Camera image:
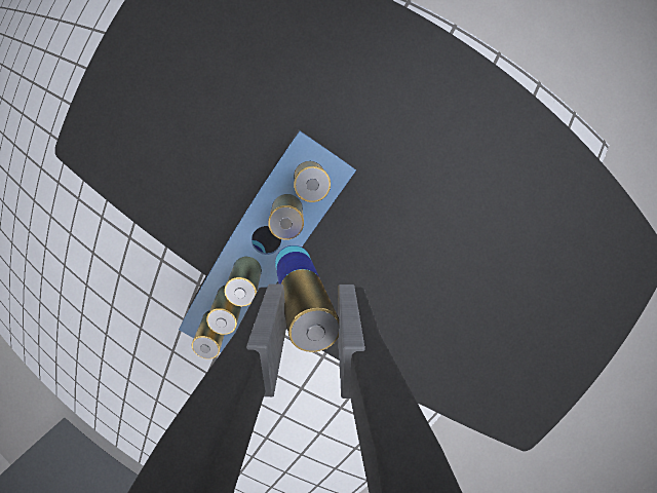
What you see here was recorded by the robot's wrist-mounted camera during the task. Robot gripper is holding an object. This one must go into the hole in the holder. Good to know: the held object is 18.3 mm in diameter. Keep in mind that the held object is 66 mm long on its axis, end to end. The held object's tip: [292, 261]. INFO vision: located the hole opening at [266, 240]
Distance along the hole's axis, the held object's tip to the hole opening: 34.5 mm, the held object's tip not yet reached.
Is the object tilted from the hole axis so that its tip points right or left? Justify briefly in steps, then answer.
Tip at [292, 261]
50 mm back along its center line: [308, 309]
If it were straight, that would be at [293, 311]
The difference has a component of 14.7 px right
At about 2.63 px/mm, that's 14.7 / 2.63 = 5.6 mm
Its back end leans asin(5.6 / 50) = 6° that way, so its tip points left
Answer: left

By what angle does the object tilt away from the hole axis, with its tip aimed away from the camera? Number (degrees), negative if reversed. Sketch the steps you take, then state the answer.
Tip at [292, 261]
50 mm back along its center line: [308, 309]
If it were straight, that would be at [293, 311]
The difference has a component of 2.7 px towards the camera
At about 2.26 px/mm, that's 2.7 / 2.26 = 1.2 mm
Its back end leans asin(1.2 / 50) = 1° that way, so its tip points away from the camera
Answer: 1

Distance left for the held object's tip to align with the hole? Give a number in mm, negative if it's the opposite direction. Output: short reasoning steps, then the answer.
Tip at [292, 261], hole at [266, 240]
Gap along the axis ≈ 34.5 mm
Pushed straight in, it lands at [292, 240]
Its miss has a component of 26.2 px right
Scale that way ≈ 1.61 px/mm
Offset = 26.2 / 1.61 = 16.3 mm
Answer: 16.3

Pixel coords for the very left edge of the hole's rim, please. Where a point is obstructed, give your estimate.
[251, 238]
